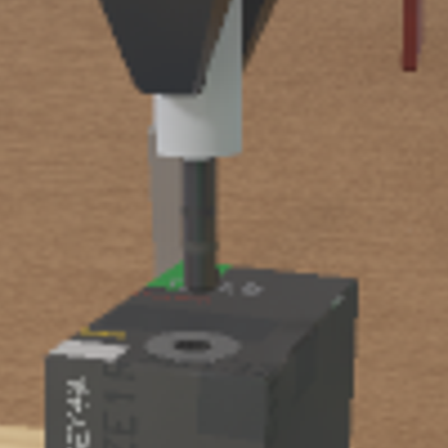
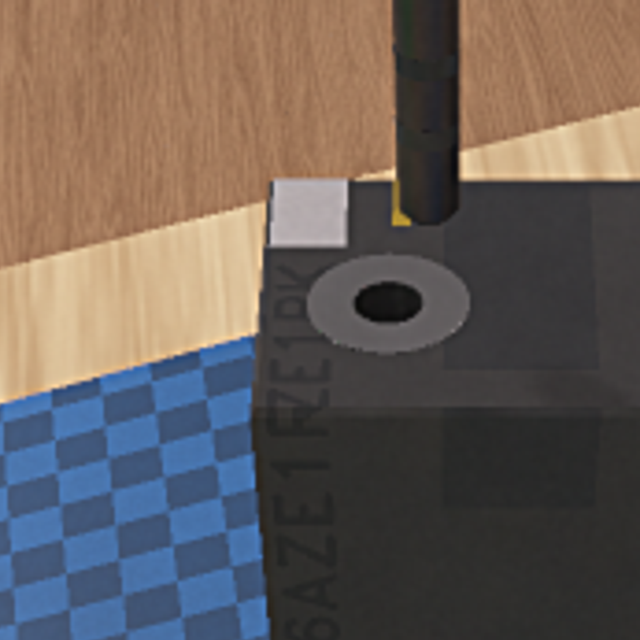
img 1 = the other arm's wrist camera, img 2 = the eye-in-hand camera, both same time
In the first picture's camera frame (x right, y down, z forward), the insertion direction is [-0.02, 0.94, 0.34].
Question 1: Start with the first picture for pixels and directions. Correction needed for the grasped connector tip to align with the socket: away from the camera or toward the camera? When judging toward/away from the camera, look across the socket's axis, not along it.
Toward
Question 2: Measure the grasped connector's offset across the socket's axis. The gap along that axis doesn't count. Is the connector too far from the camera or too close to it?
Too far from the camera, by 2.3 mm.
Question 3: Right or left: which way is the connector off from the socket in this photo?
It's off to the right.
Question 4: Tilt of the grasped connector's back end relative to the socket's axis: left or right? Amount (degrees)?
Left, 2°
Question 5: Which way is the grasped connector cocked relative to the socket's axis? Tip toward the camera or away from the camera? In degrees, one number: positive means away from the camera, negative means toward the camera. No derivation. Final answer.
0
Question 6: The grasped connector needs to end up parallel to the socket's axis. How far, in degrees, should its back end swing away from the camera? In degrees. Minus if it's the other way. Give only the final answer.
0
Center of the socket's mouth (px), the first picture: [192, 345]
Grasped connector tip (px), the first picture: [200, 289]
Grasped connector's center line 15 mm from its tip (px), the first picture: [199, 140]
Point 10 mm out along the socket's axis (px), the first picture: [194, 247]
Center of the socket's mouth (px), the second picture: [388, 303]
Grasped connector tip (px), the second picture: [429, 213]
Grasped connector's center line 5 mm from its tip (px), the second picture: [428, 118]
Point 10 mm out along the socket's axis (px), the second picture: [384, 122]
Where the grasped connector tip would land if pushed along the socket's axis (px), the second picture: [429, 303]
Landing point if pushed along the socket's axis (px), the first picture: [200, 339]
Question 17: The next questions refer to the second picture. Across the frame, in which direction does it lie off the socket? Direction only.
right
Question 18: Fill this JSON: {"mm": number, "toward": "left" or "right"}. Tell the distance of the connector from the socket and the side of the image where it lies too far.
{"mm": 2.4, "toward": "right"}
